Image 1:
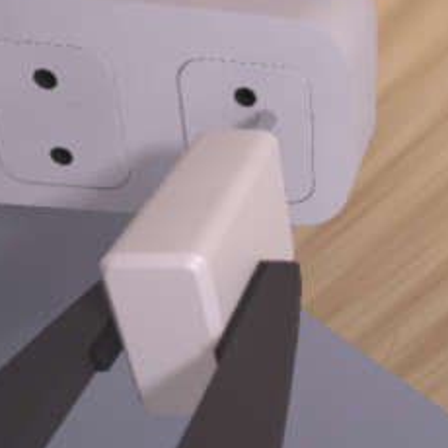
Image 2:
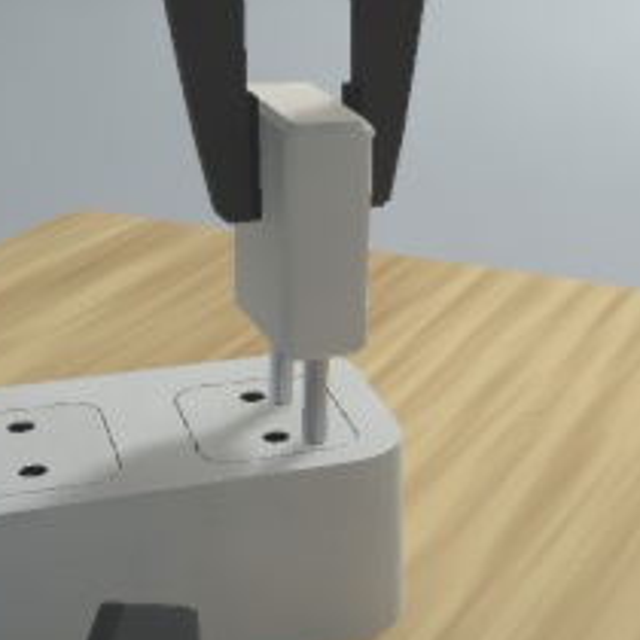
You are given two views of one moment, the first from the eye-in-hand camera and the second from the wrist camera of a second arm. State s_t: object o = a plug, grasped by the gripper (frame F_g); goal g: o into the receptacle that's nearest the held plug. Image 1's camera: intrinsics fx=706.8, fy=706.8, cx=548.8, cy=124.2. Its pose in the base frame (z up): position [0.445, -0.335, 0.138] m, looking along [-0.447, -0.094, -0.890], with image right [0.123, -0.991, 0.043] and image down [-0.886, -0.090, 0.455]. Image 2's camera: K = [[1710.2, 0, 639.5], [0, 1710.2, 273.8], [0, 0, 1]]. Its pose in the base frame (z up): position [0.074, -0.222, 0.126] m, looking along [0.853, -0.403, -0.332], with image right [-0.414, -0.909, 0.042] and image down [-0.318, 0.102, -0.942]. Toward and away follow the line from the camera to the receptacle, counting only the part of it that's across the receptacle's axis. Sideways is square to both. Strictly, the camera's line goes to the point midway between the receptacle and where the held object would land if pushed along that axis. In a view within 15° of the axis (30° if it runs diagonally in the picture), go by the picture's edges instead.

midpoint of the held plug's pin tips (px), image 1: [272, 154]
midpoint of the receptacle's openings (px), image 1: [248, 135]
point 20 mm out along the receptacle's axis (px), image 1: [214, 182]
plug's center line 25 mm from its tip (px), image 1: [238, 216]
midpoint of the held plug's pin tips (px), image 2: [297, 420]
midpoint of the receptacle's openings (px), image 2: [264, 416]
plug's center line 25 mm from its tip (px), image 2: [299, 291]
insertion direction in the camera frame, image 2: [-0.04, 0.94, 0.33]
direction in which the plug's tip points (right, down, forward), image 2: [-0.07, 0.95, 0.31]
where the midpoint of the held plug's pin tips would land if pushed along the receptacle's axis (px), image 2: [297, 421]
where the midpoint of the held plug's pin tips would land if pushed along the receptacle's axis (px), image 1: [272, 154]

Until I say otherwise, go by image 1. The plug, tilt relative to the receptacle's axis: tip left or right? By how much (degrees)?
left, 2°

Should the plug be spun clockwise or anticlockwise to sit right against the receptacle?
clockwise

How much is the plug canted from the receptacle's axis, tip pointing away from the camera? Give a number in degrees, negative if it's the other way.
1

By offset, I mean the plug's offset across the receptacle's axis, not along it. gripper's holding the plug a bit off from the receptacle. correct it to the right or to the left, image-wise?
to the left

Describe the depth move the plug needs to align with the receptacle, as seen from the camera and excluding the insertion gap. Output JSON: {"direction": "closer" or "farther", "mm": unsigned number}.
{"direction": "closer", "mm": 1.2}

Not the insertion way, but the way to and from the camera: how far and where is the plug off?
1.2 mm too far from the camera

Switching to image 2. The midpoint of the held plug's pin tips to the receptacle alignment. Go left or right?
left

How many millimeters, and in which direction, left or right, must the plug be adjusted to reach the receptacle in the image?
6.0 mm, left
